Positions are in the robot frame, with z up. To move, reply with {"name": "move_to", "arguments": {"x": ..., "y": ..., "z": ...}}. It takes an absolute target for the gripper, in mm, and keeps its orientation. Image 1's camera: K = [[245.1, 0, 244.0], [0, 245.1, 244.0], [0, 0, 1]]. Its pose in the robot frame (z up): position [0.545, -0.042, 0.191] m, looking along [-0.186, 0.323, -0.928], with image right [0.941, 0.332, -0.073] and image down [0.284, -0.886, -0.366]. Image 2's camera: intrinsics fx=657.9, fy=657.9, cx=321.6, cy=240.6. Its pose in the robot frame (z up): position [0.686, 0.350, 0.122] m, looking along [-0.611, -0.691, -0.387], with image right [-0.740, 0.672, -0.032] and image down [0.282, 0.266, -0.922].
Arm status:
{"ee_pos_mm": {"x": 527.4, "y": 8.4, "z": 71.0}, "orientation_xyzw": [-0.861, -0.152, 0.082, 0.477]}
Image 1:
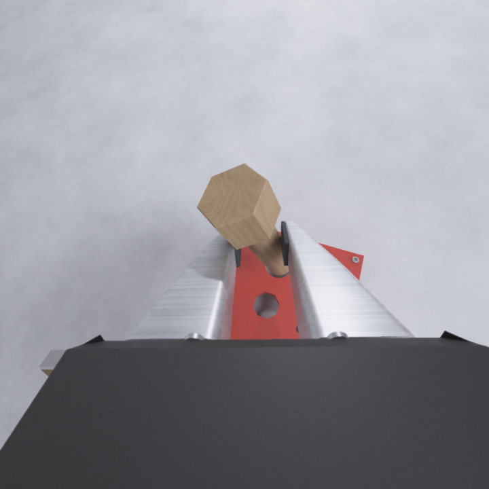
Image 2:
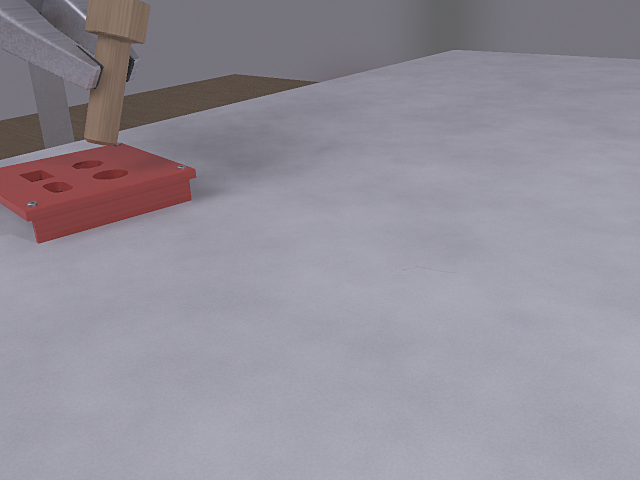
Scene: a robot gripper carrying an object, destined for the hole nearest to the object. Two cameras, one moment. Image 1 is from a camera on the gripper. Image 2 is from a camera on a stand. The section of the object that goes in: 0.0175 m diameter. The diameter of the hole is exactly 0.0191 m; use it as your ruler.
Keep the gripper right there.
{"name": "move_to", "arguments": {"x": 527.4, "y": 8.4, "z": 71.0}}
